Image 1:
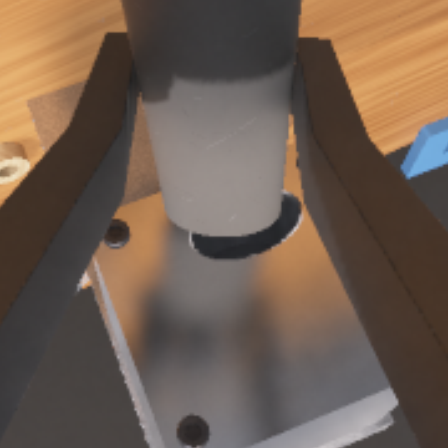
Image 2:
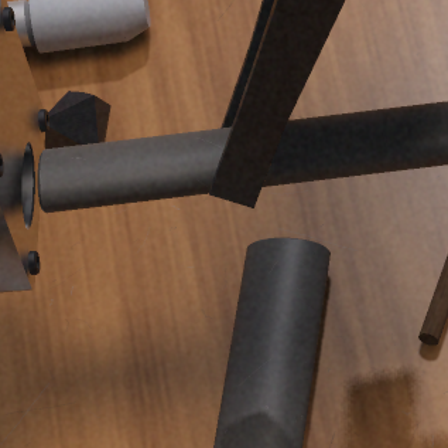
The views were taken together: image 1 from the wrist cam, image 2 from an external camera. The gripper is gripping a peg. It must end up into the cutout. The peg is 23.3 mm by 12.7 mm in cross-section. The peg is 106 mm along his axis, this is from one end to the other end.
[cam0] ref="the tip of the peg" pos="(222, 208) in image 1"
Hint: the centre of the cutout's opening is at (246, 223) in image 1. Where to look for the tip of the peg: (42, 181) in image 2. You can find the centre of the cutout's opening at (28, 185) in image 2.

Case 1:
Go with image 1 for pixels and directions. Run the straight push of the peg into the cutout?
No. Swing the peg's rear end 4° to the right, pivoting on its leading end. Roll it 25° anticlockwise, as seen from its rear end. Move the peg 0.0052 m to the right and 0.0013 m toward the viewer. Then slide it straight in.
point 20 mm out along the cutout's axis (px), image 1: (253, 180)
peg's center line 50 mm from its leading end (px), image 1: (214, 75)
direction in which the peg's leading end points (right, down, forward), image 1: [0.12, 0.52, 0.85]
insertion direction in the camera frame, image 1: [0.06, 0.53, 0.85]
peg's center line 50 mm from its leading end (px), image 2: (244, 157)
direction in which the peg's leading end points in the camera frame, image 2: [-0.99, 0.12, -0.02]
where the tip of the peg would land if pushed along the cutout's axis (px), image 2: (32, 182)
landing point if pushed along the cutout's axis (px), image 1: (221, 213)
